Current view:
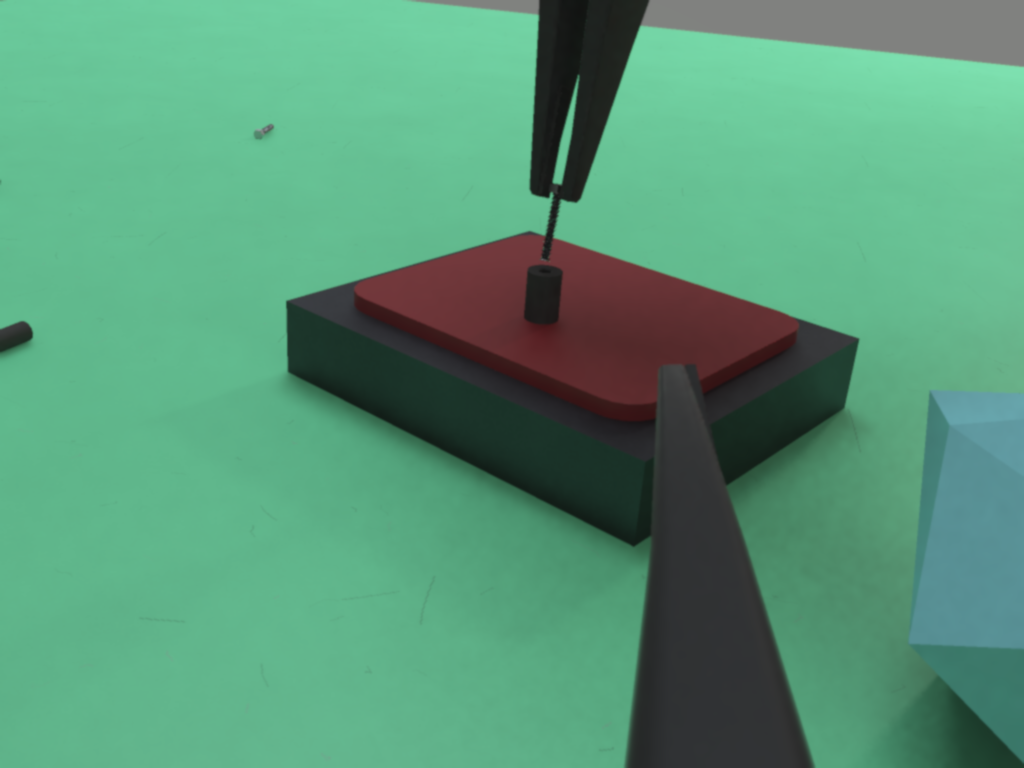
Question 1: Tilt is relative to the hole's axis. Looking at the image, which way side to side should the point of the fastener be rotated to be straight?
Right
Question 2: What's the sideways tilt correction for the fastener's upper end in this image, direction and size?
Left, 6°
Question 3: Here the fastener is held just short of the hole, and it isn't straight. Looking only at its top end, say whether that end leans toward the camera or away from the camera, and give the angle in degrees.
Away from the camera, 19°
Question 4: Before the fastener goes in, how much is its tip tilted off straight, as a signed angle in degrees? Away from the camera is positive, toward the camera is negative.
-19°
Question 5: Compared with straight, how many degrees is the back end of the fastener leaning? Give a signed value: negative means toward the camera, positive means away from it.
+19°
